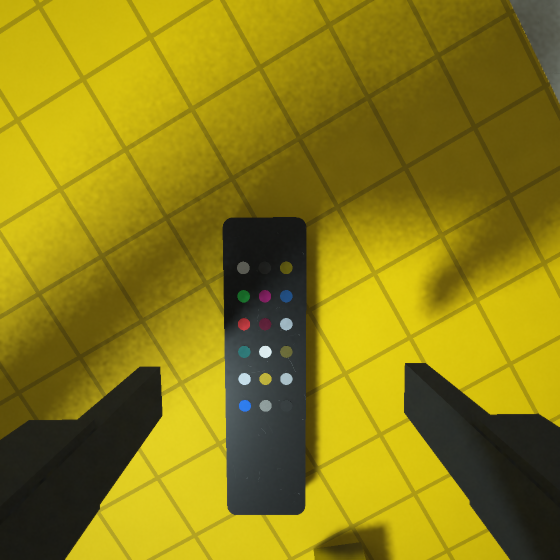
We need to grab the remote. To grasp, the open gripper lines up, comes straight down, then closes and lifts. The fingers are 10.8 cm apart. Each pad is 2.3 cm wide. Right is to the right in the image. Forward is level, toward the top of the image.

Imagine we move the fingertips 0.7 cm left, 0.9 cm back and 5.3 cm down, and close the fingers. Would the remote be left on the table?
No.
